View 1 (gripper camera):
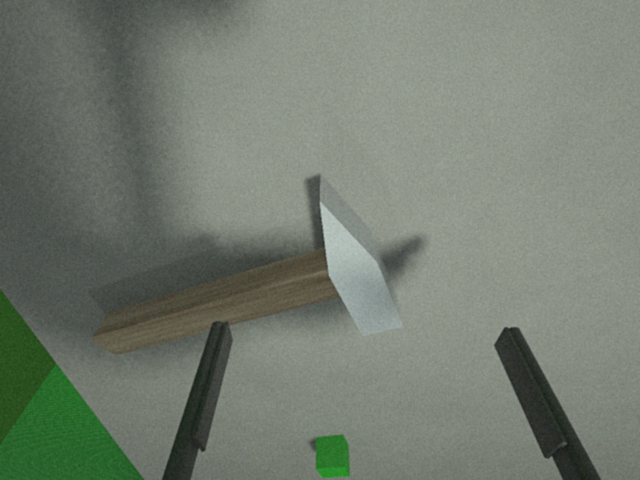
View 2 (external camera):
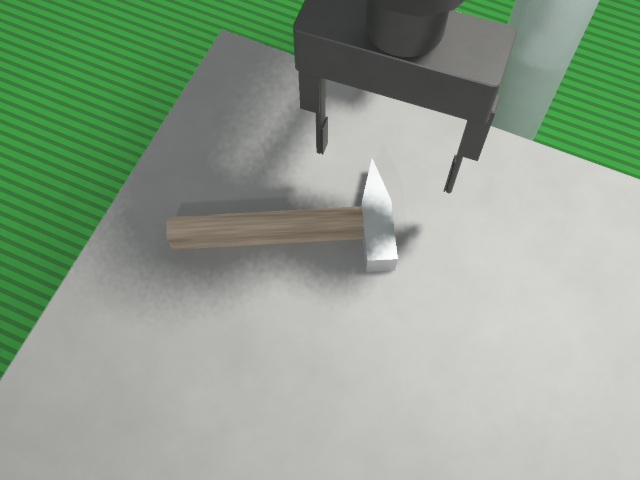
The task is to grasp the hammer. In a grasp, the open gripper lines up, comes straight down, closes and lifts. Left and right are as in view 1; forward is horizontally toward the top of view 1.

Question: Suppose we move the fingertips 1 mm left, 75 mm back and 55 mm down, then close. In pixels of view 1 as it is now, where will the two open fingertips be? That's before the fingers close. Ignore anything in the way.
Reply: (267, 329) and (425, 332)

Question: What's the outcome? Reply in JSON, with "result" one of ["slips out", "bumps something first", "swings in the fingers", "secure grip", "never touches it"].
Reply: {"result": "never touches it"}

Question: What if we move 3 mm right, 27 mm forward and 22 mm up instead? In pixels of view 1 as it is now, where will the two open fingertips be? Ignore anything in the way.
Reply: (209, 337) and (573, 344)

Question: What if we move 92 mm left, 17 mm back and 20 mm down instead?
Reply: (53, 314) and (273, 318)

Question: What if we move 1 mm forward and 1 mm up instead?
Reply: (230, 332) and (500, 337)

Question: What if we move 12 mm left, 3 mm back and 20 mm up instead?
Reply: (186, 383) and (485, 388)

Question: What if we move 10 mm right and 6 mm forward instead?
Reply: (254, 320) and (530, 326)

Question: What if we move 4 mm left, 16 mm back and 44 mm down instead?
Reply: (247, 277) and (445, 281)

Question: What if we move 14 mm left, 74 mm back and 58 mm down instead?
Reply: (247, 325) and (403, 328)

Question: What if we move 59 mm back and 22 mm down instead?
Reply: (257, 361) and (446, 364)
